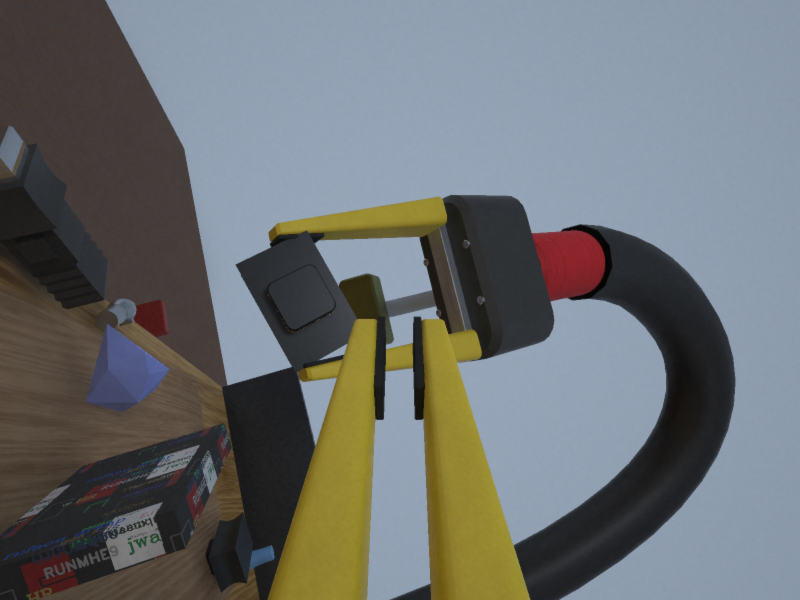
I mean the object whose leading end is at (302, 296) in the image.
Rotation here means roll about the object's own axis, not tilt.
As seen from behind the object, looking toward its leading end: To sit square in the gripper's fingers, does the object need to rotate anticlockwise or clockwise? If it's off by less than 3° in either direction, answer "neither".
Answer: Anticlockwise
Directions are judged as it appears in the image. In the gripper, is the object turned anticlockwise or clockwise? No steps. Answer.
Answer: Anticlockwise
